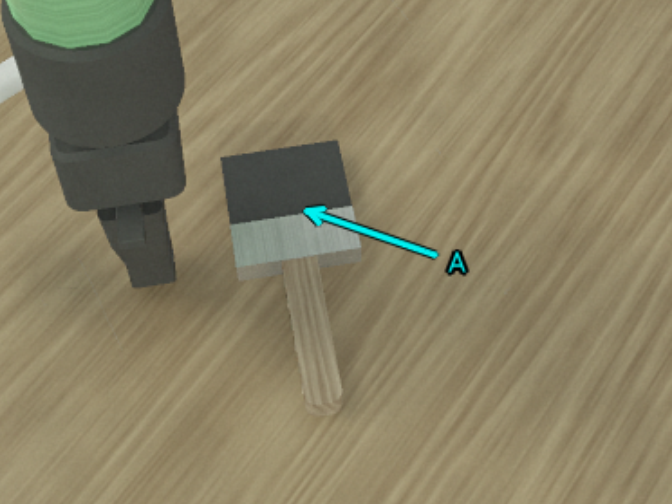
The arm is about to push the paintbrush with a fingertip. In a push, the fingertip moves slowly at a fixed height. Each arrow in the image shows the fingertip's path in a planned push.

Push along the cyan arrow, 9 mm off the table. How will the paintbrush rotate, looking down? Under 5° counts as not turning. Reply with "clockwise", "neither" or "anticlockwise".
anticlockwise
